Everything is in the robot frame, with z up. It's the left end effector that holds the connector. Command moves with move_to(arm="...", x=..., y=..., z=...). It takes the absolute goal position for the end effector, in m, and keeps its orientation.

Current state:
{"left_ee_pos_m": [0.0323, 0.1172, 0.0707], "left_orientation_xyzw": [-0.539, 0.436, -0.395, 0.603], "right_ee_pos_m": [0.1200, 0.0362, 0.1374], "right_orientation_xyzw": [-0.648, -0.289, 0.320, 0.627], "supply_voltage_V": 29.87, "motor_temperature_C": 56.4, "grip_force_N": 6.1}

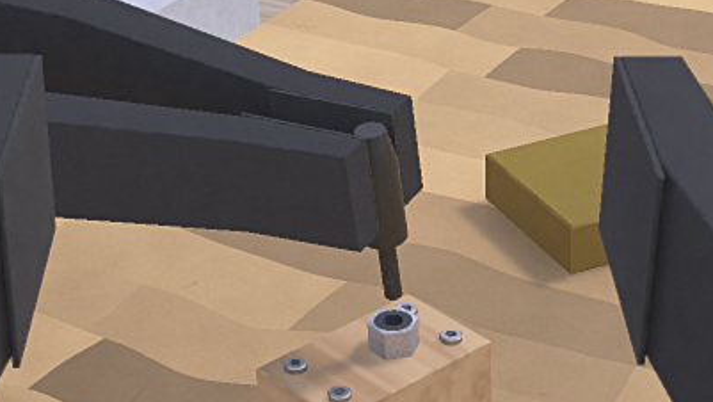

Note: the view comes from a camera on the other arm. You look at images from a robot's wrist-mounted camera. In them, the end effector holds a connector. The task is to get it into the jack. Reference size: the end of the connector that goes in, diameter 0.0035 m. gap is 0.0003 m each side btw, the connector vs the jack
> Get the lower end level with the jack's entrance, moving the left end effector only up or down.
move_to(arm="left", x=0.0323, y=0.1172, z=0.0657)
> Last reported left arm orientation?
[-0.539, 0.436, -0.395, 0.603]
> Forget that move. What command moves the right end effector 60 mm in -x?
move_to(arm="right", x=0.0600, y=0.0362, z=0.1374)
